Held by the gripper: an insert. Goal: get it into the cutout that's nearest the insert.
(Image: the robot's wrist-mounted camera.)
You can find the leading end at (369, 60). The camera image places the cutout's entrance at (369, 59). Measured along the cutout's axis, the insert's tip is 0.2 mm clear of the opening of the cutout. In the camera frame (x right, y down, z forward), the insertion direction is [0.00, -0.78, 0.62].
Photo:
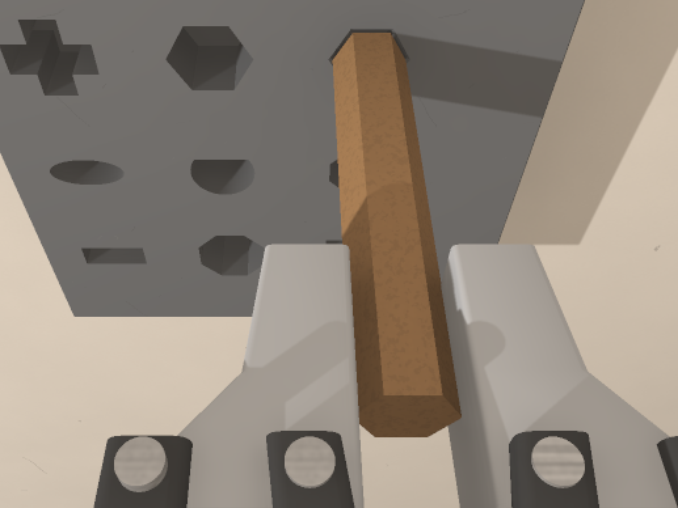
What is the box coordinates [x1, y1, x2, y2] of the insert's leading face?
[334, 32, 403, 85]
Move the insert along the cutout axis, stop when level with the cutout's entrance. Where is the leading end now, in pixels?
(369, 59)
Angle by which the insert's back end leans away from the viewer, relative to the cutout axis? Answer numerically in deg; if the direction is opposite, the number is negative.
0
